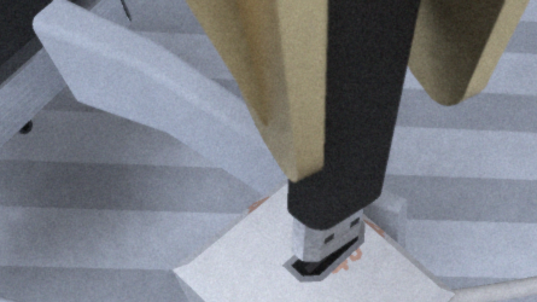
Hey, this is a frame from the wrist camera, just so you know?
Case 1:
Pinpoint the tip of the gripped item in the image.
(330, 241)

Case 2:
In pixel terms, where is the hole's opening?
(329, 248)

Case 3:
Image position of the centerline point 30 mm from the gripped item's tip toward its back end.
(351, 76)

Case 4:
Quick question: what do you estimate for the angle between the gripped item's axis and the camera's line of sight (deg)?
46 deg

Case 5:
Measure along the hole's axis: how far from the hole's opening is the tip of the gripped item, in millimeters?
3 mm

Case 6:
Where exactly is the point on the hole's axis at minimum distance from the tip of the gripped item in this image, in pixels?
(330, 241)

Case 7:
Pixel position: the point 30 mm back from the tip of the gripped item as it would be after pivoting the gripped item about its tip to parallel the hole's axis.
(341, 127)

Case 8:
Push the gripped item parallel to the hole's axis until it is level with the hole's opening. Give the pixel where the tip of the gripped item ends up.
(329, 248)

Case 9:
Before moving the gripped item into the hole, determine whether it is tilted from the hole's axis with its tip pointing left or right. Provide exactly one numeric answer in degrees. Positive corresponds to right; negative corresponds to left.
-1

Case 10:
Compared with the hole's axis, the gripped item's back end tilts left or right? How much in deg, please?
Right, 1 deg

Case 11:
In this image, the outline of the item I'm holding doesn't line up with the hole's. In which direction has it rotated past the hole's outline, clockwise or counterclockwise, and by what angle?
Clockwise, 2°.

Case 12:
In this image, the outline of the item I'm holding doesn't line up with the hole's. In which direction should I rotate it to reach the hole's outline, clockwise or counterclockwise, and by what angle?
Counterclockwise, 2°.

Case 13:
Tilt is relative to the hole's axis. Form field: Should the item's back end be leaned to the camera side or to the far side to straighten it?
The back end should be leaned 19° to the camera side.

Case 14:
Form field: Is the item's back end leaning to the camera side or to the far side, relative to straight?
The back end leans 19° to the far side.

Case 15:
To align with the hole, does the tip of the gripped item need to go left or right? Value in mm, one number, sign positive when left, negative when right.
0

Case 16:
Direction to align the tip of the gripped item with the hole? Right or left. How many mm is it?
0 mm

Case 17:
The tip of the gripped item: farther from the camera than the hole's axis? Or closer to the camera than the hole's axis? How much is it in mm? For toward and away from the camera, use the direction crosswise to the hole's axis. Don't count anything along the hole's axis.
0 mm

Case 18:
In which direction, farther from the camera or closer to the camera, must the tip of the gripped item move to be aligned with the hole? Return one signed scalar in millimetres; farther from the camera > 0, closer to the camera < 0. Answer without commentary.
0

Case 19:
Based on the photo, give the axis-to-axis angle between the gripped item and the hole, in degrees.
19 deg
